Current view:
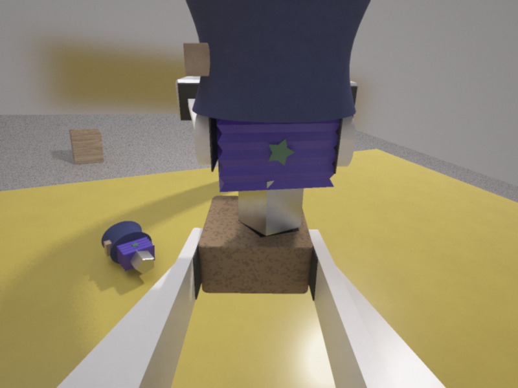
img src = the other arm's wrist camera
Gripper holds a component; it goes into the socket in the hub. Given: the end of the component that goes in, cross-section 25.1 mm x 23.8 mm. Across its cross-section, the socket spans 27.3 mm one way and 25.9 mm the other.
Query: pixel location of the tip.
[270, 219]

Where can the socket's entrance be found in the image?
[270, 220]

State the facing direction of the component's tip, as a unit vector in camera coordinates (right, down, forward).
[-0.01, 0.91, 0.41]

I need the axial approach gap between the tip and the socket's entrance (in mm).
7.5

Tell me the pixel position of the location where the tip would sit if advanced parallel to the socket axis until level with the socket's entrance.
[270, 235]

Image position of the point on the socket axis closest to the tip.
[271, 206]

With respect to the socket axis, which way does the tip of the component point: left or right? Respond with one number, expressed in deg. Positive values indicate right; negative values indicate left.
0

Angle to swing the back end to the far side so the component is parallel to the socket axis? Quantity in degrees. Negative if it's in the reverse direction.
0

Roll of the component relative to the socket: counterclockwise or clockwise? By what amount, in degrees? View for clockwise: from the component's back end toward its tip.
8° counterclockwise

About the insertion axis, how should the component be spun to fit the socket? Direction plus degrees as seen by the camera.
CW 8°

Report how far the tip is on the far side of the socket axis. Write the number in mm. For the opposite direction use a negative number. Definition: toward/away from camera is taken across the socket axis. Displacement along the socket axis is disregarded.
-12.4
